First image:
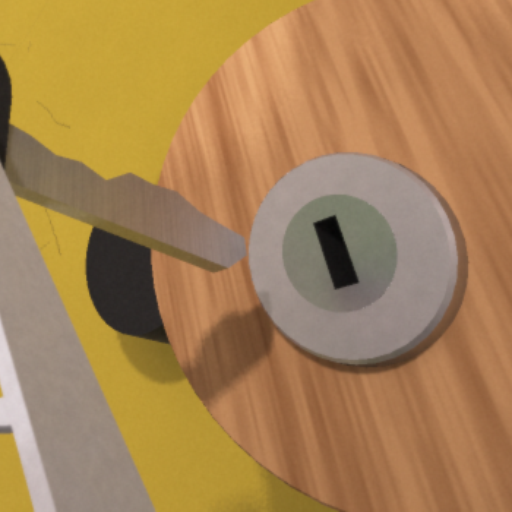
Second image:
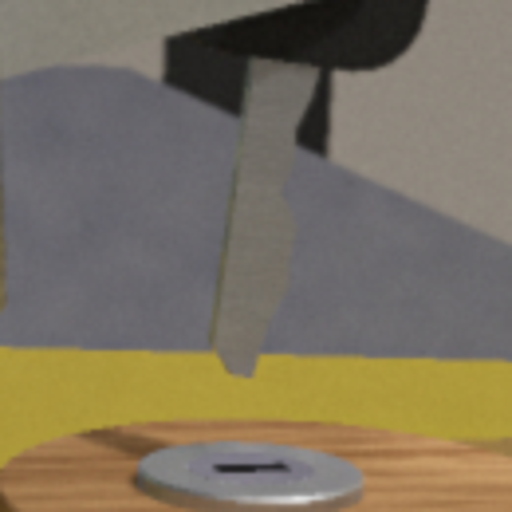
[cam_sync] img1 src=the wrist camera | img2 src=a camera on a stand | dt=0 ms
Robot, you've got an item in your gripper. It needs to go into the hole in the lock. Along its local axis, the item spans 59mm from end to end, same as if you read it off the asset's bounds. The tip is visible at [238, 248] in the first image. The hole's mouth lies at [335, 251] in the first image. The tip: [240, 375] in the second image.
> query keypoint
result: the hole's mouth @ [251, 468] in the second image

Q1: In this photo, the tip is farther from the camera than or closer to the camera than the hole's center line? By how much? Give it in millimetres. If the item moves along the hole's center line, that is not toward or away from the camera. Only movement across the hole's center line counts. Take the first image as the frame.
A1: 5 mm farther
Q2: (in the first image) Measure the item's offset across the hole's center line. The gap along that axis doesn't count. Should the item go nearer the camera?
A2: Yes
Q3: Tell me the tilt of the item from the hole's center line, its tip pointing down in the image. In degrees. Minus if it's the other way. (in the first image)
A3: 5
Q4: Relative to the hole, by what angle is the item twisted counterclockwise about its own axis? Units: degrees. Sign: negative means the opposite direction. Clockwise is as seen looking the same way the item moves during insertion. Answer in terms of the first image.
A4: -2
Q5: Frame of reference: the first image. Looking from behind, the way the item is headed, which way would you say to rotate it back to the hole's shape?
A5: Counterclockwise.
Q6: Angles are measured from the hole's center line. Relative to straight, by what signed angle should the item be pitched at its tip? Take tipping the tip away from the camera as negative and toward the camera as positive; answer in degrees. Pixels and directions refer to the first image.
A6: -5°
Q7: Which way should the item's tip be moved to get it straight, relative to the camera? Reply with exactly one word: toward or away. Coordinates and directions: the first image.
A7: away
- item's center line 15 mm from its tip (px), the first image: [132, 205]
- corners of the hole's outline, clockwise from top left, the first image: [313, 223], [335, 214], [359, 282], [335, 289]
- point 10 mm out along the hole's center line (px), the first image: [271, 231]
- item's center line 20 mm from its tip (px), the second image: [268, 182]
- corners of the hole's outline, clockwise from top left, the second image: [210, 466], [283, 463], [292, 470], [219, 473]
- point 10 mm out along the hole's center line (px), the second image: [256, 373]
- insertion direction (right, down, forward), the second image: [-0.05, 0.95, 0.30]
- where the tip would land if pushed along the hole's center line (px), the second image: [236, 455]
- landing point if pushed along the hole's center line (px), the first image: [291, 264]
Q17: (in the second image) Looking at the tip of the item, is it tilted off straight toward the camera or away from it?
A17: Toward
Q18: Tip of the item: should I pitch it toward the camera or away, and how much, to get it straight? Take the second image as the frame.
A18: Away, 3°
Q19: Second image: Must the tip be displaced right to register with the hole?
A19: yes
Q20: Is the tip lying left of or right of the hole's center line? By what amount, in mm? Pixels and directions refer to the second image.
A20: 2 mm left
